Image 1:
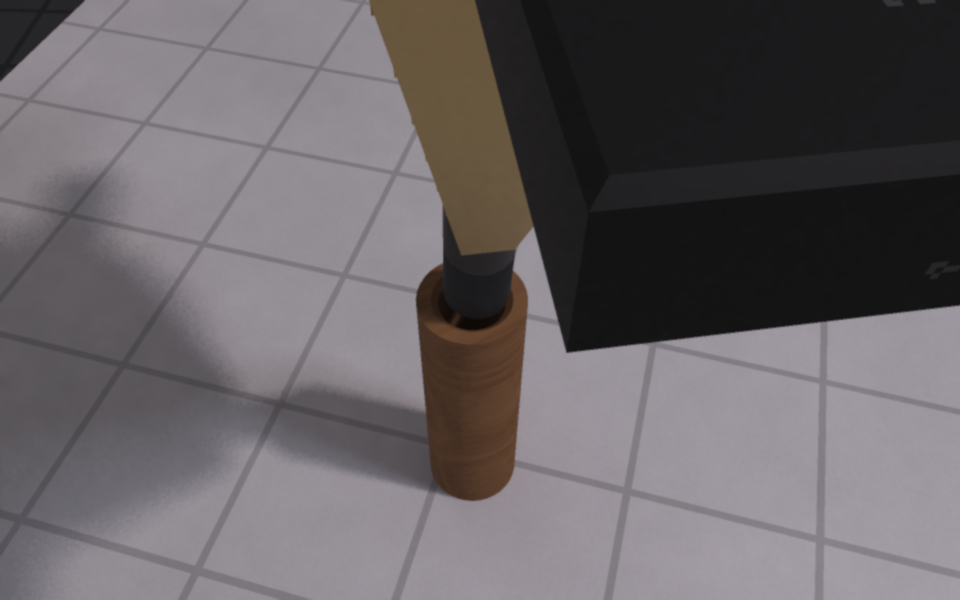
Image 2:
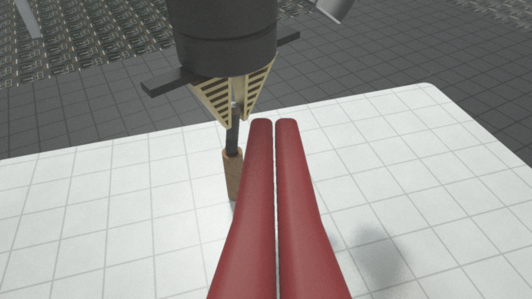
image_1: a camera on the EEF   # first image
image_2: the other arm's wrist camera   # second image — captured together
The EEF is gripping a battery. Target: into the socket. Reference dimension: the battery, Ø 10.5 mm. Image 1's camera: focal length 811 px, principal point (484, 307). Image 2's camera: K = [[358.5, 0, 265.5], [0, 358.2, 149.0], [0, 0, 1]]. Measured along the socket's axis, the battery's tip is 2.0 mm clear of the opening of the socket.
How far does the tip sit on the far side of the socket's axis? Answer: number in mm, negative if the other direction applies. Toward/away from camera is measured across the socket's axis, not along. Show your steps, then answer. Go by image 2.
Image 2: tip at (231, 149), socket at (232, 152)
Image 1: tip at (476, 290), socket at (472, 298)
Let g be the gap along the axis, d the offset away from image 2's camera, and s the offset to the right in image 2
s ≈ -0.4 mm
In image 2 it looks 1.9 mm out along the axis: 0.74 g + 0.67 d = 1.9
In image 1 it looks 0.7 mm across the axis (right is positive): 0.92 d - 0.39 s = 0.7
Solving: g = 2.0 mm, d = 0.6 mm
Final answer: 0.6
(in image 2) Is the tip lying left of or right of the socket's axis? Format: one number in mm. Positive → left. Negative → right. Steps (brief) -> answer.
Tip at (231, 149), socket at (232, 152)
Gap along the axis ≈ 2.0 mm
Pushed straight in, it lands at (231, 151)
Its miss has a component of 0.5 px left
Scale that way ≈ 1.17 px/mm
Offset = 0.5 / 1.17 = 0.4 mm
Final answer: 0.4
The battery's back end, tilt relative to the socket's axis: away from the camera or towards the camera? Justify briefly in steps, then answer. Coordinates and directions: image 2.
If it were straight, the battery would be seen about 48° from end-on
It's seen about 54° from end-on
Its back end leans 54 - 48 = 6° away from the camera, so its tip points towards the camera
Final answer: Away
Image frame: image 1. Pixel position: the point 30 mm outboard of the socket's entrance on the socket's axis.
(471, 154)
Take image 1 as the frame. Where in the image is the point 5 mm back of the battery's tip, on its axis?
(477, 274)
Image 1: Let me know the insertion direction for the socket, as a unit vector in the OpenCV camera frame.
[-0.01, 0.62, 0.79]
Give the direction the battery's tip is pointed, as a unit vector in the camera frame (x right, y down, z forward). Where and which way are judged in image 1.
[-0.04, 0.47, 0.88]
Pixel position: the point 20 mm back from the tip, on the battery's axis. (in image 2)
(232, 130)
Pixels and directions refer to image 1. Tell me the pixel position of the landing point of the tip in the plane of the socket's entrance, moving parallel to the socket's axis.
(476, 298)
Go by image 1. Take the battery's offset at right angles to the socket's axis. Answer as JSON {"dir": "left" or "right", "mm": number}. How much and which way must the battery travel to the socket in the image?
{"dir": "left", "mm": 0.7}
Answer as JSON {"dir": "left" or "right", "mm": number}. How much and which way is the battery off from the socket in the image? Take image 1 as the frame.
{"dir": "right", "mm": 0.7}
